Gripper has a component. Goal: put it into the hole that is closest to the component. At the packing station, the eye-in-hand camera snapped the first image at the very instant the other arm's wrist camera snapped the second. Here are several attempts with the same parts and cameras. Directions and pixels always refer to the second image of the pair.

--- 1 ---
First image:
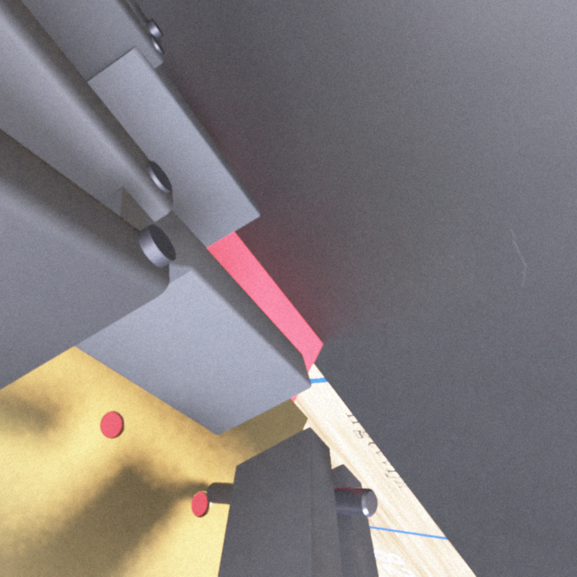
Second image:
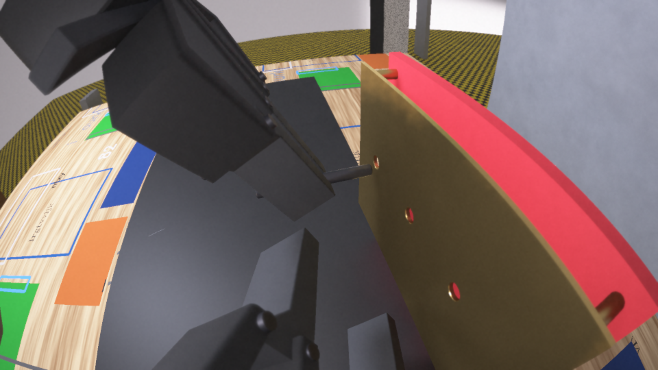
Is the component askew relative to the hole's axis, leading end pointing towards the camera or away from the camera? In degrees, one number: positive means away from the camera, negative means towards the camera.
0.0
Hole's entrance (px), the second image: [376, 162]
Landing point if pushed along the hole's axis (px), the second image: [375, 168]

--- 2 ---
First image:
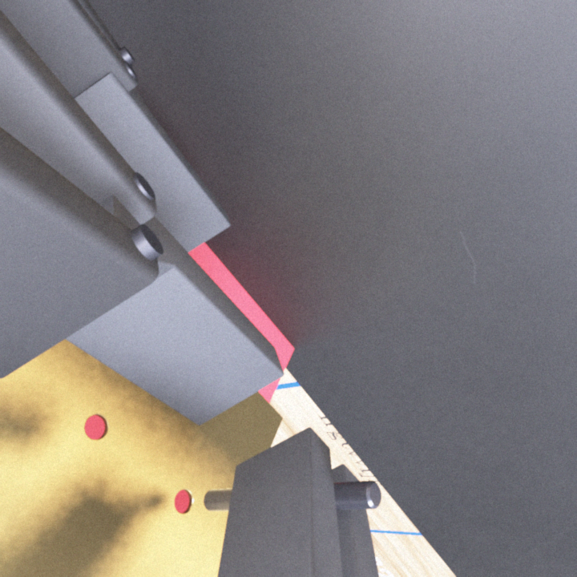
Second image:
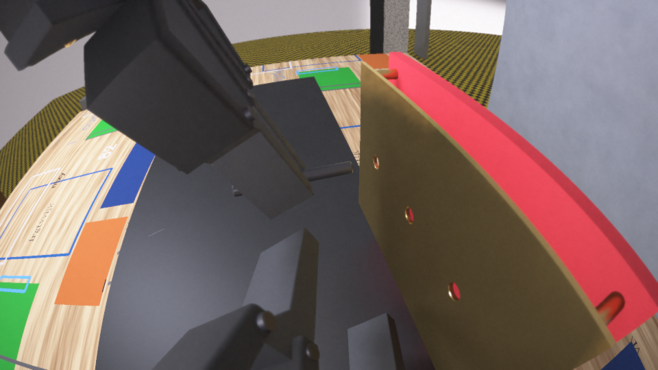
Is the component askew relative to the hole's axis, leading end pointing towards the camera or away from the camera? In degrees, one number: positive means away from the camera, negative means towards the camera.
0.0
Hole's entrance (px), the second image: [376, 162]
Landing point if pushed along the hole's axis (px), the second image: [376, 162]

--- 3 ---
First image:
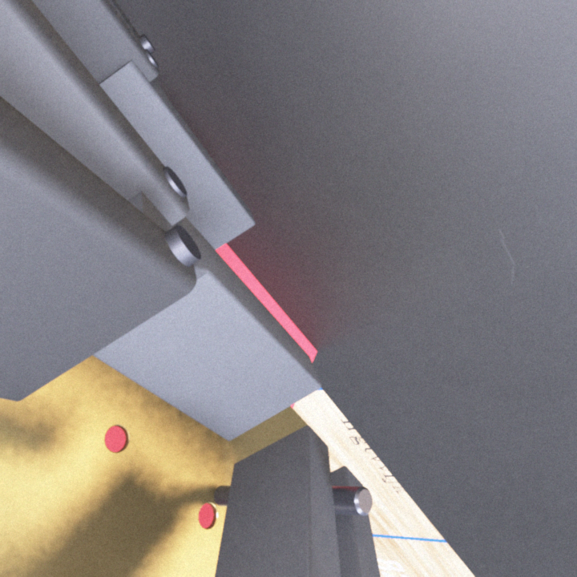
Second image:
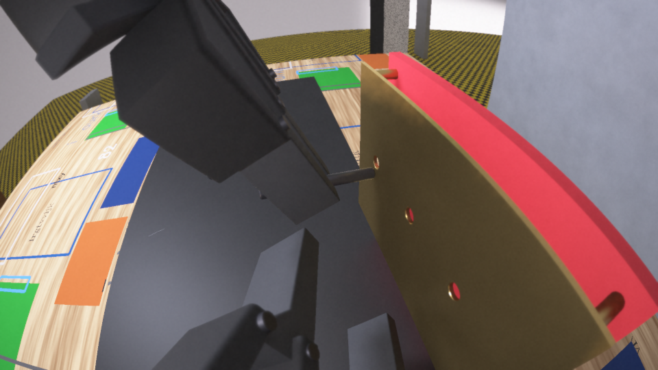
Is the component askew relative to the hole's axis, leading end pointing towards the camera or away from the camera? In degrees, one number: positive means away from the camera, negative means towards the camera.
6.3
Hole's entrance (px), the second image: [376, 162]
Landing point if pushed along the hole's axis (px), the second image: [375, 172]

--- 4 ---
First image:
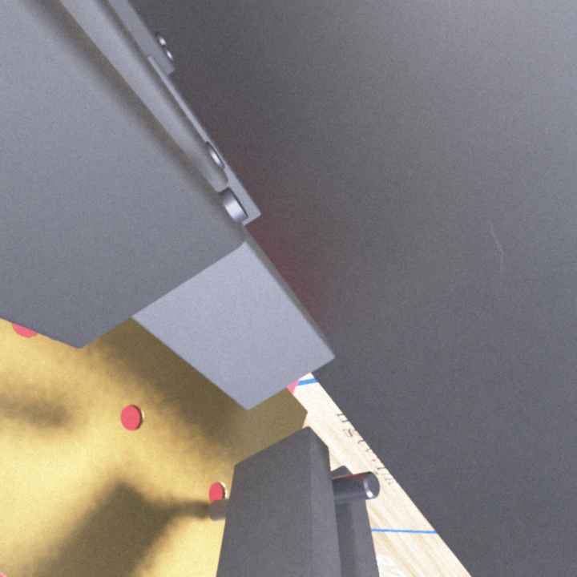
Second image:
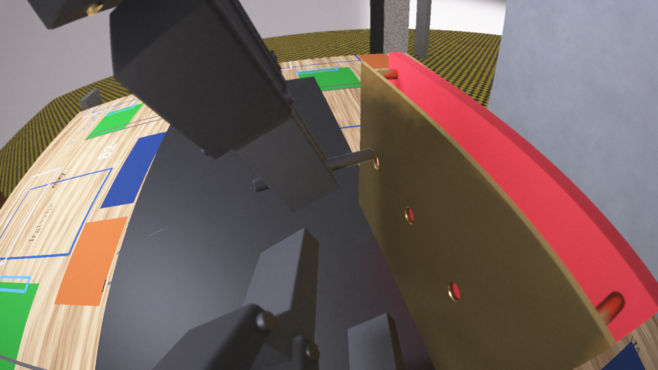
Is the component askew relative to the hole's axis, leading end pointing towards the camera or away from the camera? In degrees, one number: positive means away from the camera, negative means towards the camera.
2.5
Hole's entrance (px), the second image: [376, 162]
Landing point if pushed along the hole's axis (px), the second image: [376, 152]

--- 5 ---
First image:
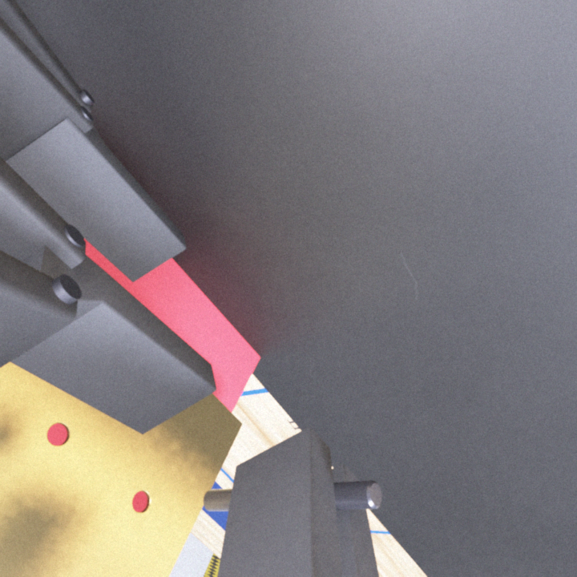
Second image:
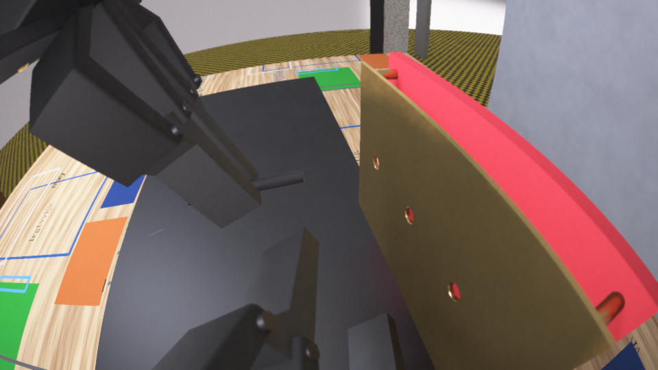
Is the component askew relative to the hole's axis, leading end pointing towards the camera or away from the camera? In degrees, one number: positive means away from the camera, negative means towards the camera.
-0.2
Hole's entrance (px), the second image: [376, 162]
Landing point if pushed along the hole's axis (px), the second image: [376, 161]

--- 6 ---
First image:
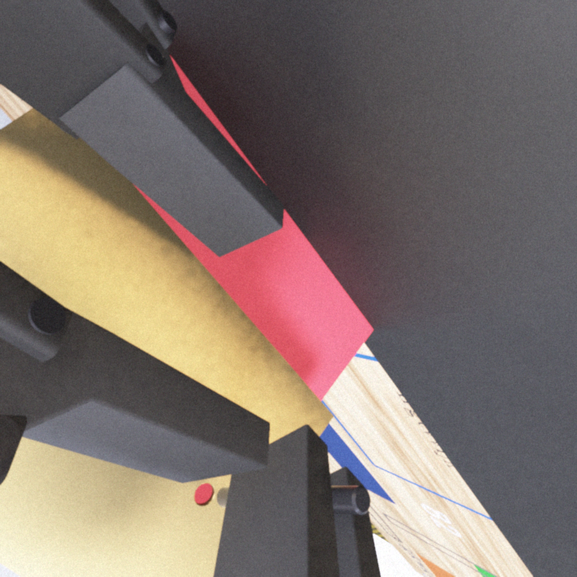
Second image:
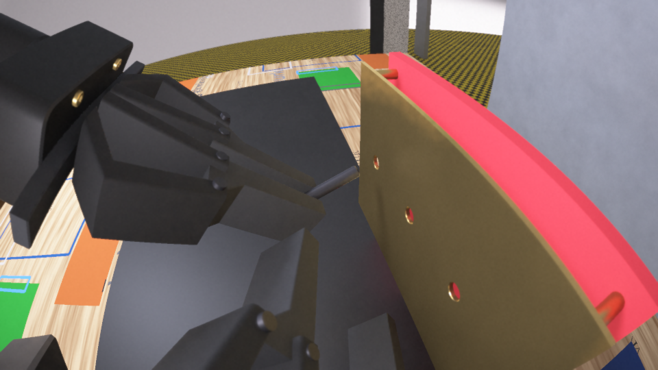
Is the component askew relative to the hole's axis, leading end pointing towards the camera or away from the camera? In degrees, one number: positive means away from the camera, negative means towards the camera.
-5.7
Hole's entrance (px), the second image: [376, 162]
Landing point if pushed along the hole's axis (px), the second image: [375, 166]
